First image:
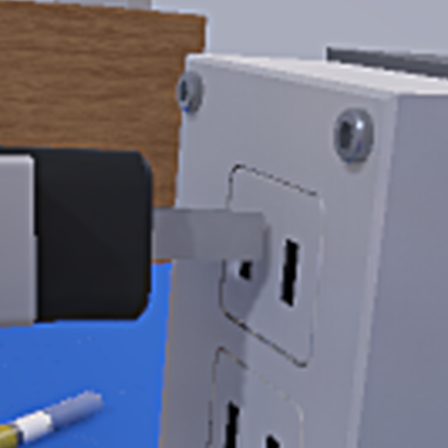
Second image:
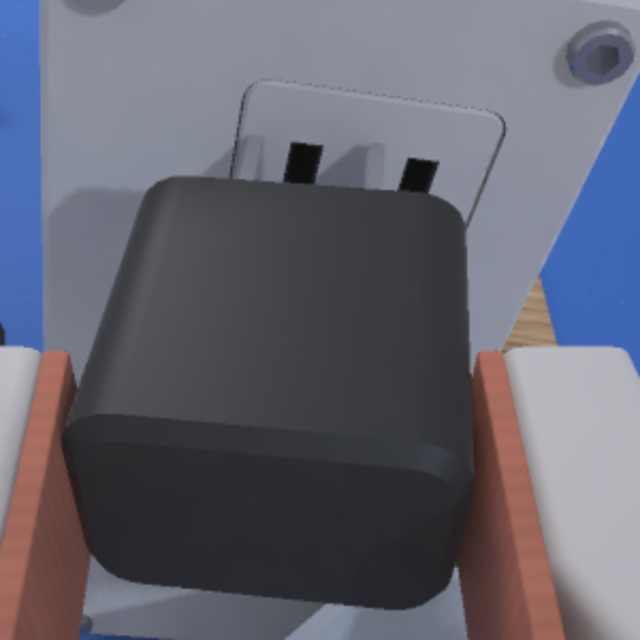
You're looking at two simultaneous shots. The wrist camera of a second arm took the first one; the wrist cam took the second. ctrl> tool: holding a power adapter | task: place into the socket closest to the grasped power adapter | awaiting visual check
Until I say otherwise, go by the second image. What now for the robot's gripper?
Tilt the power adapter's tail end 6 degrees right, pivoting on its leading end. Turn it 9 degrees clockwise, as seen from its tail end. Move the power adapter 4.3 mm right and 3.9 mm to the far side. Then push it straight in.
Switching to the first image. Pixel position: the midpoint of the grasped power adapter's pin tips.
[246, 233]
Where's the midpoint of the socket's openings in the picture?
[267, 260]
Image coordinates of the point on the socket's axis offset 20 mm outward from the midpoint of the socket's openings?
[127, 264]
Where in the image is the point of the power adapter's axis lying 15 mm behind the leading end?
[140, 232]
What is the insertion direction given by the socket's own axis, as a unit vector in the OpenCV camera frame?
[0.91, -0.03, 0.41]
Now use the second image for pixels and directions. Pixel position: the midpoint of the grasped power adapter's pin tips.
[316, 162]
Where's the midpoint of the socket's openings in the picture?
[357, 182]
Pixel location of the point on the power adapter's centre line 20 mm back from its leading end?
[297, 289]
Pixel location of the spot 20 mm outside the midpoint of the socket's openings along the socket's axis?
[369, 312]
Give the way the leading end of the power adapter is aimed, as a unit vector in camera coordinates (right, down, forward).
[0.12, -0.71, 0.69]
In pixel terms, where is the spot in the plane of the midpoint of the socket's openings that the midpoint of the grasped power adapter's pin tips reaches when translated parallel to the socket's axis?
[315, 156]
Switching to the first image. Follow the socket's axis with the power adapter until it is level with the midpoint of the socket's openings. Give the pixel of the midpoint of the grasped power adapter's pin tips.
[252, 233]
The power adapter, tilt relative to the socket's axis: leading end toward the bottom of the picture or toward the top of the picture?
down
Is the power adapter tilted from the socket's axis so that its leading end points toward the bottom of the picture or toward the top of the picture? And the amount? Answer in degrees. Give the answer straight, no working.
2 degrees down
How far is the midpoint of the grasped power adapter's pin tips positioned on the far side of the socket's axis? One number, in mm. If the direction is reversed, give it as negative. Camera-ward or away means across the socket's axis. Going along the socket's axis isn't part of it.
4.4
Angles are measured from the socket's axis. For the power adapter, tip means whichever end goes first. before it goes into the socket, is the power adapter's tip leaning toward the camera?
yes
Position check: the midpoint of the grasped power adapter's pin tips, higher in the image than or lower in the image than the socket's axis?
higher
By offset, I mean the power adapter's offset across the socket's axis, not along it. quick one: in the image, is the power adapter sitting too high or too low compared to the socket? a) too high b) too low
a
